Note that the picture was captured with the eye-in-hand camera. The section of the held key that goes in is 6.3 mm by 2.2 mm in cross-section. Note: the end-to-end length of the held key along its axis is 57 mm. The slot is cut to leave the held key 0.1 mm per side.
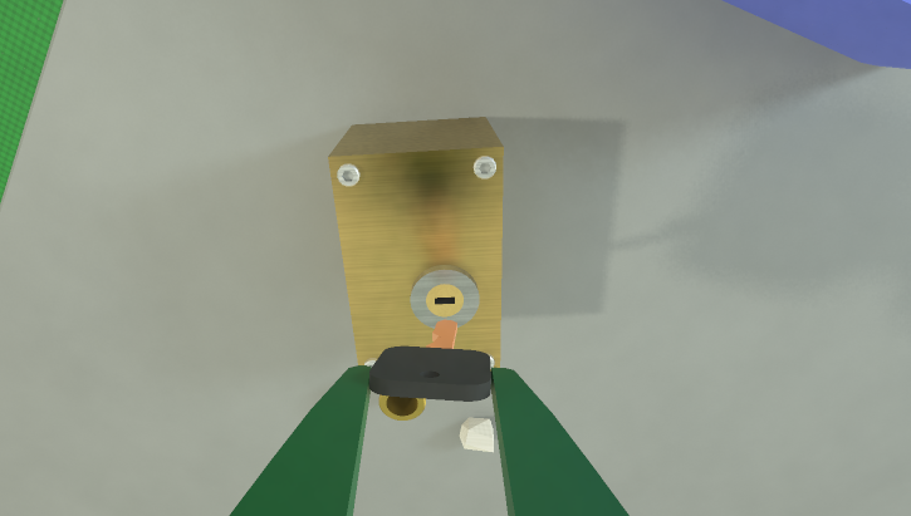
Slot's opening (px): (444, 300)
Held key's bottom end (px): (447, 323)
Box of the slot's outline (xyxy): [434, 296, 454, 304]
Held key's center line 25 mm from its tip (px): (440, 345)
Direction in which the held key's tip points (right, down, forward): [0.12, -0.15, 0.98]
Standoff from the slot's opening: 15.6 mm
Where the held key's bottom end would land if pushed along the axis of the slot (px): (445, 298)
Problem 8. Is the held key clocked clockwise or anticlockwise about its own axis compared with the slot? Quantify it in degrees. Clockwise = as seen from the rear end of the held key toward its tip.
4° clockwise
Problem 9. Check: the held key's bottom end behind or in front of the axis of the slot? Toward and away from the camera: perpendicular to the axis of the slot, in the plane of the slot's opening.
In front
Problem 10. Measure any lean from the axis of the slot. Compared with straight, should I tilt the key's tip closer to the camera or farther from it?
Closer to the camera.
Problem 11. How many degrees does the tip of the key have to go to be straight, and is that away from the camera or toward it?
19°, toward the camera
